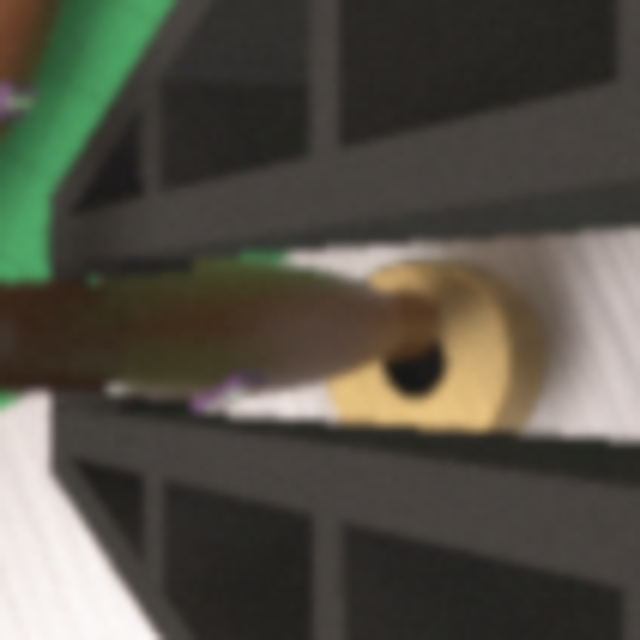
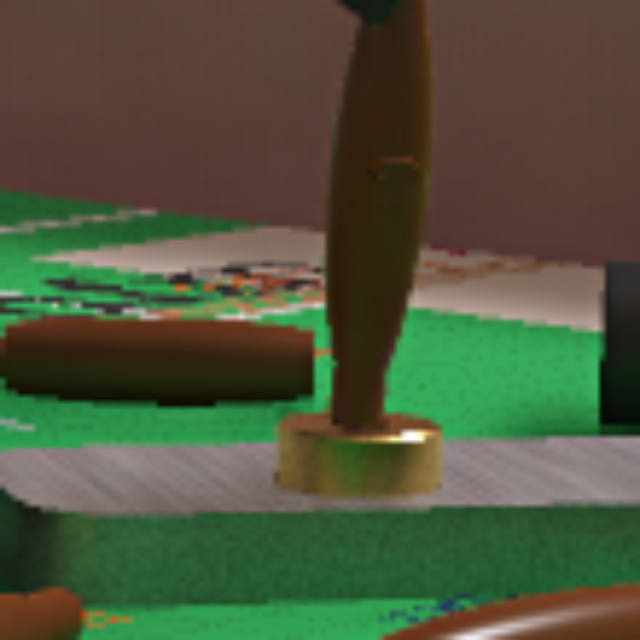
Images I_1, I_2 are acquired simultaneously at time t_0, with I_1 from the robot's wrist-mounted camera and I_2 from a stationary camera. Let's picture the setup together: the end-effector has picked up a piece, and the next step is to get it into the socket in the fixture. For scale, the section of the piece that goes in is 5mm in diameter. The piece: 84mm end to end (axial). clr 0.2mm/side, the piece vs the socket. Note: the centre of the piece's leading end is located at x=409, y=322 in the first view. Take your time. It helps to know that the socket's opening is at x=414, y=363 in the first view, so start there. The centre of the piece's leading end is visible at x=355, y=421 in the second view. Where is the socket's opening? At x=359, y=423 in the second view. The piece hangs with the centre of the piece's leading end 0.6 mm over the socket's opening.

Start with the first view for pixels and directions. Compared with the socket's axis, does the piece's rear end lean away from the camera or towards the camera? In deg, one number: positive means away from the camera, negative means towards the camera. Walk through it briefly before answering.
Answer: Leading end at x=409, y=322
30 mm back along its center line: x=171, y=331
If it were straight, that would be at x=193, y=326
The difference has a component of 22.3 px away from the camera
At about 13.47 px/mm, that's 22.3 / 13.47 = 1.7 mm
Its rear end leans asin(1.7 / 30) = 3° that way, so its leading end points towards the camera
Answer: +3
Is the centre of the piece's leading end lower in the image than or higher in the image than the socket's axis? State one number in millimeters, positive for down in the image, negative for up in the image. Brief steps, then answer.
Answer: Leading end at x=409, y=322, socket at x=414, y=363
Gap along the axis ≈ 0.6 mm
Pushed straight in, it lands at x=413, y=322
Its miss has a component of 41.2 px up in the image
Scale that way ≈ 13.7 px/mm
Offset = 41.2 / 13.7 = 3.0 mm
Answer: -3.0
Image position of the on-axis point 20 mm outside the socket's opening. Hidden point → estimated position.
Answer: x=277, y=369
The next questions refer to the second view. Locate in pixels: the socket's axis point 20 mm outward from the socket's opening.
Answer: x=368, y=208
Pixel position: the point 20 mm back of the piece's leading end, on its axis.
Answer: x=376, y=206
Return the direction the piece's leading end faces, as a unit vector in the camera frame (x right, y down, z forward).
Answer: [-0.11, 0.99, 0.08]
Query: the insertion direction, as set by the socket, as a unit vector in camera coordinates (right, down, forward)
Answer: [-0.05, 0.99, 0.09]
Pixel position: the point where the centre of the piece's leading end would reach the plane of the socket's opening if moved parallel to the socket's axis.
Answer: x=355, y=428
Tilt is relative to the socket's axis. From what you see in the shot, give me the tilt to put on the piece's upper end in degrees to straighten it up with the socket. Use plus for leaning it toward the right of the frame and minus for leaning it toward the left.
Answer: -3°
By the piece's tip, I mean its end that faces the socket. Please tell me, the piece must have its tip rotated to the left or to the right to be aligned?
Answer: To the right.
